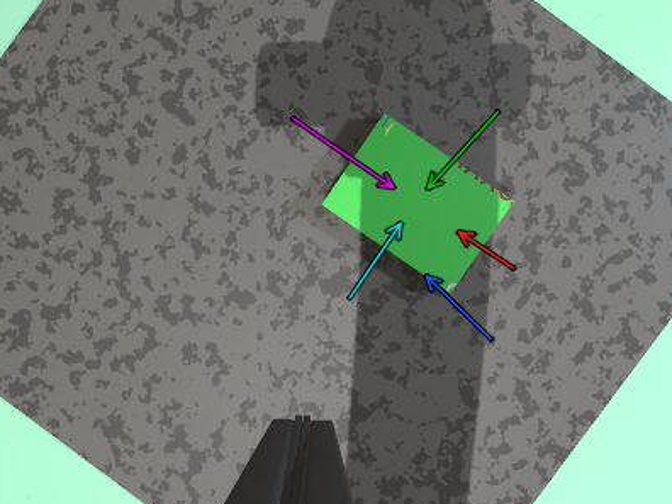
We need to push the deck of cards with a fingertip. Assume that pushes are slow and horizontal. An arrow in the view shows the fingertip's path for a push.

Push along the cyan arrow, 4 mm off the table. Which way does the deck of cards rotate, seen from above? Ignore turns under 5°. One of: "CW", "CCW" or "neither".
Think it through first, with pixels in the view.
The push goes from [349, 298] to [400, 223].
In the view, it goes mostly up.
The center of mass is at [415, 202].
The push's line passes through the center of mass.
Pushing up, through the center of mass, slides it with almost no turn.
Answer: neither
